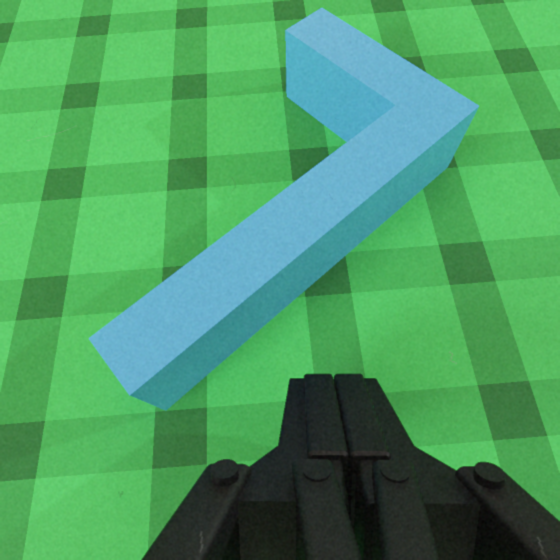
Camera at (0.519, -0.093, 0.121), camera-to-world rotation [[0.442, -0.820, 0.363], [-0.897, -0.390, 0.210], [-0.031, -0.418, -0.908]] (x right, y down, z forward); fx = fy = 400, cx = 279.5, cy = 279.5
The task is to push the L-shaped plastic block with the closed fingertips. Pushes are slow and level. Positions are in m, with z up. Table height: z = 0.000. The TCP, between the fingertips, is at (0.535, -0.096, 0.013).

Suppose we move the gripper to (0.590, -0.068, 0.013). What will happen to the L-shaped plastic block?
It slides, and turns clockwise by about 15° (seen from above).

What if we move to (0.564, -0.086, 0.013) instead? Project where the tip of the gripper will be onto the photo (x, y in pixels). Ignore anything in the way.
(338, 299)
